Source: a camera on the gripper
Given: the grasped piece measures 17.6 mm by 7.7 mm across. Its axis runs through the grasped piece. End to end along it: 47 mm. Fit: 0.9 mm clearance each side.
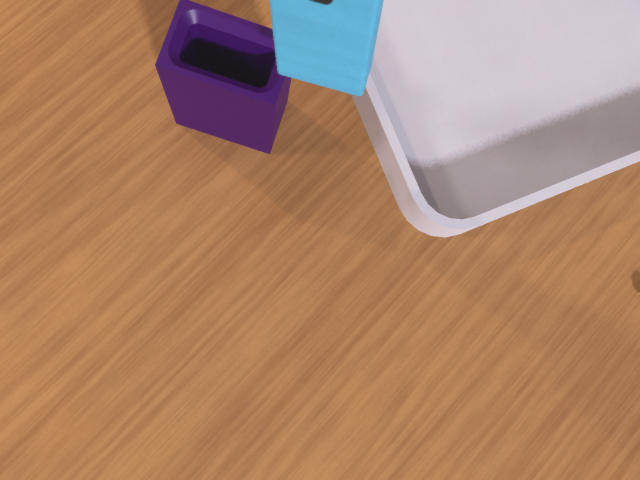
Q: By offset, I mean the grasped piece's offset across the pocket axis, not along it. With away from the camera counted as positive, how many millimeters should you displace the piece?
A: 5.3 mm
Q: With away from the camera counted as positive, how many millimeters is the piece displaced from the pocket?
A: -5.3 mm
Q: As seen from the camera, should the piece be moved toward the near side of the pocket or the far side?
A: far
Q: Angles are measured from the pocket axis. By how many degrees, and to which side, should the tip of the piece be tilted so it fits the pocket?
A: 6° to the left
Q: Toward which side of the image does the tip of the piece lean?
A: Right
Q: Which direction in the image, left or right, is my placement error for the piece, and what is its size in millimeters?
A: Right, 19.9 mm
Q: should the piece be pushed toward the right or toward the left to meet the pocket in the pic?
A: toward the left
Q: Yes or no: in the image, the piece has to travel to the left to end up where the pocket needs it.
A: Yes
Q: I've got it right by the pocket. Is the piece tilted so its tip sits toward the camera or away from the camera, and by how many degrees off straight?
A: Tip toward the camera, 4°
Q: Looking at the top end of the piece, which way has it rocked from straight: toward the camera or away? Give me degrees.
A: Away from the camera, 4°
